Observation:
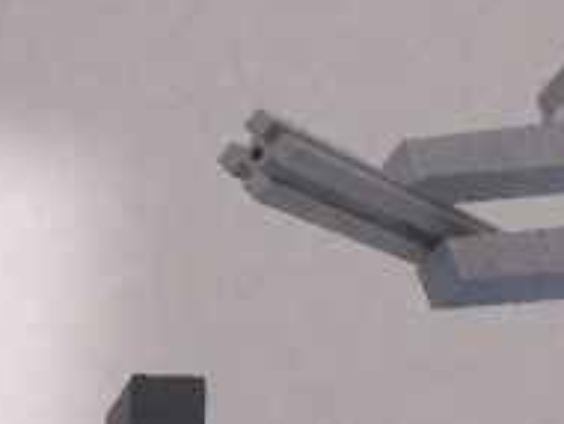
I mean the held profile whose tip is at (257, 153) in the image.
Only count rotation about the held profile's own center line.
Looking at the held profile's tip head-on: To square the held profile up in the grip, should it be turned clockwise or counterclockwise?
Clockwise
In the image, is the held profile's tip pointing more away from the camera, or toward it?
Toward
